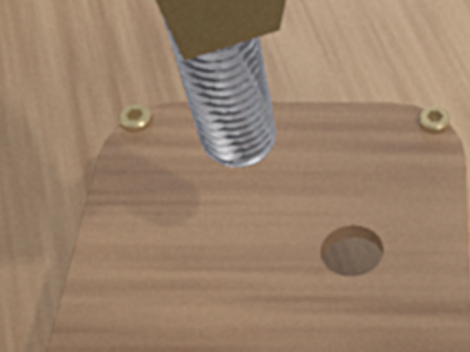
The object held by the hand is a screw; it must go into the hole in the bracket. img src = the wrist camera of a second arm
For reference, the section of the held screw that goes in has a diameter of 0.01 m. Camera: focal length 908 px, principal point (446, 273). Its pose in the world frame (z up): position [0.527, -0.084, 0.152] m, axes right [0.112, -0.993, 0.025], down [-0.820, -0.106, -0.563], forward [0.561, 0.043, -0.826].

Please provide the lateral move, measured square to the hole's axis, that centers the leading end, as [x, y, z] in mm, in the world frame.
[6.3, -12.0, 0.0]

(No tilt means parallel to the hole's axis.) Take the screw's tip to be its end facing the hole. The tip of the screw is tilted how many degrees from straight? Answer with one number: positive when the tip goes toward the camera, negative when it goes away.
-8°

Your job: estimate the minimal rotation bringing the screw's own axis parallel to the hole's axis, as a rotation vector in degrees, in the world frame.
[-3, 8, 0]

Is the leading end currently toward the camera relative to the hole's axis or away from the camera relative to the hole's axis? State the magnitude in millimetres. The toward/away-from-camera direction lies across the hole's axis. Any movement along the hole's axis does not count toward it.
Toward, 2.1 mm

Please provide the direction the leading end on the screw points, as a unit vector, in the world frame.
[0.13, 0.06, -0.99]

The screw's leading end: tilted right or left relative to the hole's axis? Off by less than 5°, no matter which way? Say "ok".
ok

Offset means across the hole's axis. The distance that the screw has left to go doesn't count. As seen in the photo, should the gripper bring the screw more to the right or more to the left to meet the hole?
It should bring it more to the right.

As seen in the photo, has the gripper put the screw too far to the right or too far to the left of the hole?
It has put it too far to the left.

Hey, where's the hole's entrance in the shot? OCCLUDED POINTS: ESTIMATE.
(352, 250)

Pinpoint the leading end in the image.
(238, 137)

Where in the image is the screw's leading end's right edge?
(275, 132)

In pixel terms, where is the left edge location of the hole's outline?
(320, 255)

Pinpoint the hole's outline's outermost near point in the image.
(357, 276)

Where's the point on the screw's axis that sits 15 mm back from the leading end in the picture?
(221, 64)

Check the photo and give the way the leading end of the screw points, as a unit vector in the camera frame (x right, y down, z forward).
[-0.07, 0.44, 0.90]

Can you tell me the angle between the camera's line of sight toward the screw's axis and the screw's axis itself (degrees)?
35°

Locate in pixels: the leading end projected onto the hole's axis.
(337, 112)

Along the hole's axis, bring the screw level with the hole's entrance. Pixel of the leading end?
(271, 274)
